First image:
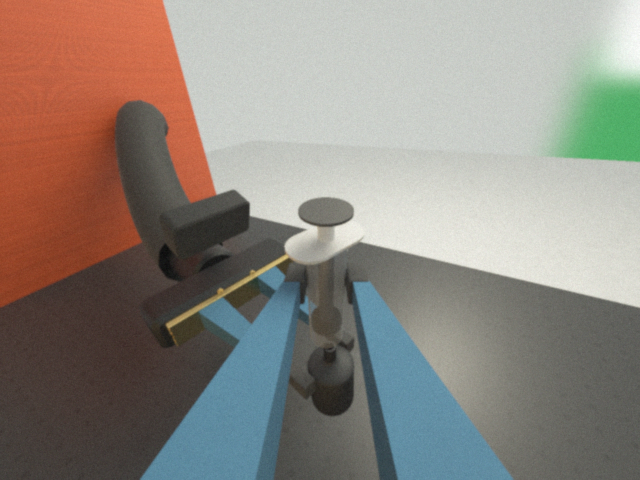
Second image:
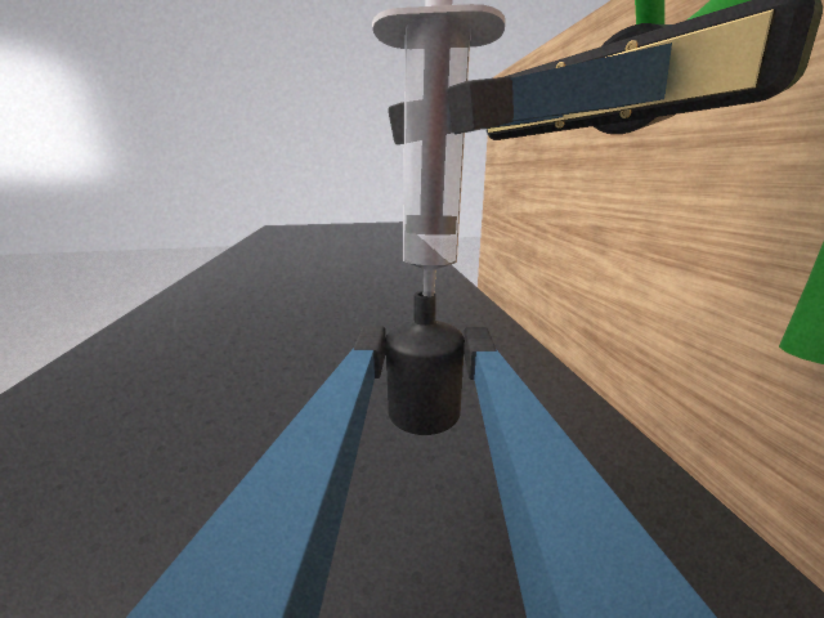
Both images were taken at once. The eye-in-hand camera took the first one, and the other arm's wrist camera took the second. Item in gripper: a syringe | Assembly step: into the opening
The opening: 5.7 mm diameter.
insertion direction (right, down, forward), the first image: [0.05, 0.86, 0.51]
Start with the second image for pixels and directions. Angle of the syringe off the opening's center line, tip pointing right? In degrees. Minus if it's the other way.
-1.4
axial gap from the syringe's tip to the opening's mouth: 0 mm
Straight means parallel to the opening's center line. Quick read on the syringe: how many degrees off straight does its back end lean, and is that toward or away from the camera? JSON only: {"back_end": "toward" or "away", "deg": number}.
{"back_end": "away", "deg": 4.8}
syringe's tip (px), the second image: [428, 295]
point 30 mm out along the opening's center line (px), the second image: [425, 215]
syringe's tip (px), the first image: [326, 345]
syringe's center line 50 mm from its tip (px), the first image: [326, 292]
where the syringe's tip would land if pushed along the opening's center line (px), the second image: [428, 295]
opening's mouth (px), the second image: [425, 294]
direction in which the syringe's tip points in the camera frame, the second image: [-0.03, 0.96, 0.29]
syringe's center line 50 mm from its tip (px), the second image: [433, 154]
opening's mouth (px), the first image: [329, 346]
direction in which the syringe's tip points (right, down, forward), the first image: [0.00, 0.82, 0.57]
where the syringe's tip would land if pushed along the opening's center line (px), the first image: [326, 346]
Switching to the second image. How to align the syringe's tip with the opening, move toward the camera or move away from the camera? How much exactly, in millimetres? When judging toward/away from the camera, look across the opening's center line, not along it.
away, 2 mm
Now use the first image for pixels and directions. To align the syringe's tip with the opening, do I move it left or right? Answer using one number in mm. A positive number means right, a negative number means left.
2
